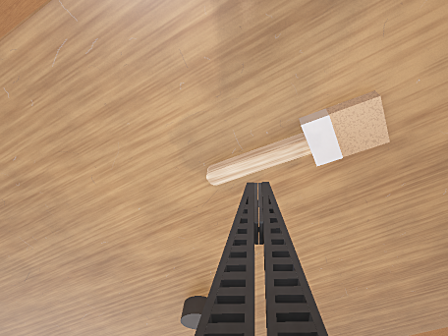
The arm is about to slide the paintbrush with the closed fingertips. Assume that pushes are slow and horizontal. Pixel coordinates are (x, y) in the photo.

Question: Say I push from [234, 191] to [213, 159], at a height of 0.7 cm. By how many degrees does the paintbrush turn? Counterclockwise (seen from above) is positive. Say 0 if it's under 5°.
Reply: -17
